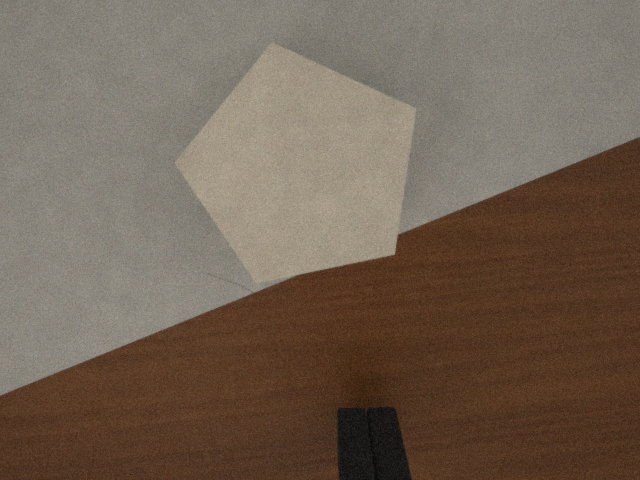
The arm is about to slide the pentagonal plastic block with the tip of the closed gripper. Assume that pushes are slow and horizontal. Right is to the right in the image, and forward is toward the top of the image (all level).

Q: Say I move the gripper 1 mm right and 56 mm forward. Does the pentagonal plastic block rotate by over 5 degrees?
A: Yes.

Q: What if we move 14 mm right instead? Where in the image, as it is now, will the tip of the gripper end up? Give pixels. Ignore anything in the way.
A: (423, 433)
